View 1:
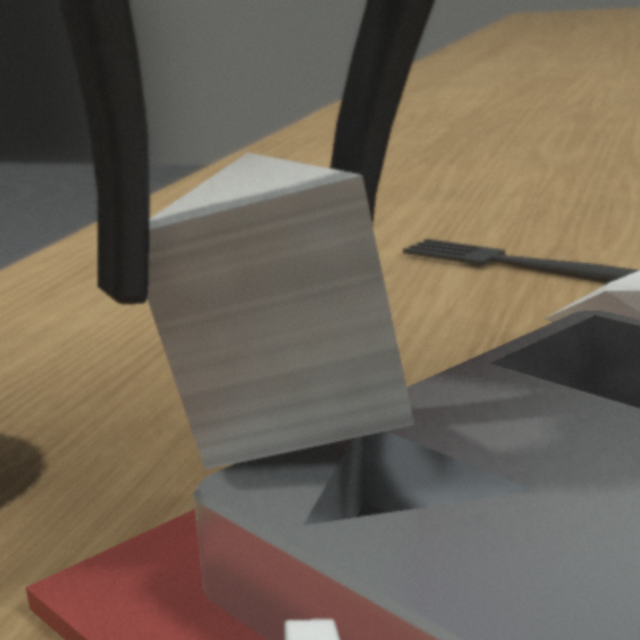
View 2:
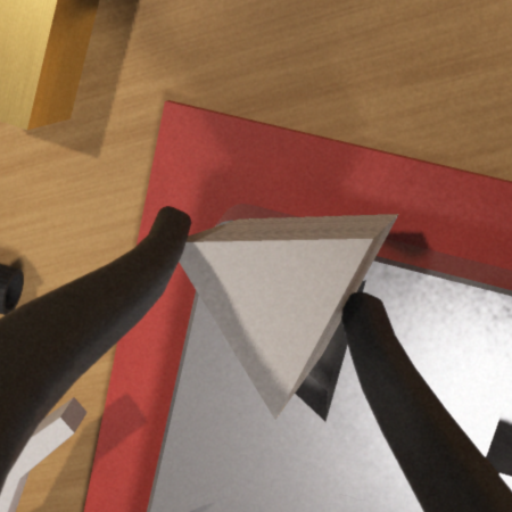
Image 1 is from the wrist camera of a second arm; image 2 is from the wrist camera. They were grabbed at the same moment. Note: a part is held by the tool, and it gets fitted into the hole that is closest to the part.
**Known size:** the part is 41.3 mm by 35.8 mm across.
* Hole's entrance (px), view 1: (399, 475)
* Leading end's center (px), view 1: (306, 417)
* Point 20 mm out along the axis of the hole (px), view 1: (399, 377)
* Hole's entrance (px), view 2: (300, 341)
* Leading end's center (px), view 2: (318, 262)
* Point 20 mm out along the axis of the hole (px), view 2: (296, 372)
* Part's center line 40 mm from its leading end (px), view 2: (279, 292)
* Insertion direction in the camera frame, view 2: [0.18, -0.22, 0.96]
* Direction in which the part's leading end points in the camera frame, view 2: [0.34, -0.09, 0.94]
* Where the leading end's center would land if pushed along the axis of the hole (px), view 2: (319, 257)
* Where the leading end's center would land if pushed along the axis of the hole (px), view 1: (307, 439)

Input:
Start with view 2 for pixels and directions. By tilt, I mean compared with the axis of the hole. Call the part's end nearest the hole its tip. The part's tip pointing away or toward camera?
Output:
away

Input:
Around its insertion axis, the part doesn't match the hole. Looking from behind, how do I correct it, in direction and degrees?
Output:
Counter-clockwise by 12°

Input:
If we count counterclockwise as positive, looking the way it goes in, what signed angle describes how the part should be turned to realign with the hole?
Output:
12°

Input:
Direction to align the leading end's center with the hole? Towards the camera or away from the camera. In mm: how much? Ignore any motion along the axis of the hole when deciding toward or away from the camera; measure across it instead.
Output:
Away, 24.1 mm

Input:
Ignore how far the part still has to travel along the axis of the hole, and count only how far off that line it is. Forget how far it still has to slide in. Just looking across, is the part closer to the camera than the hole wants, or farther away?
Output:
closer

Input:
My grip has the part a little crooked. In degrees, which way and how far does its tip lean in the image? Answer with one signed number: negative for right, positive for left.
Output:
-10°

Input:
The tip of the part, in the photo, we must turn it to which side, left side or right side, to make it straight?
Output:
left
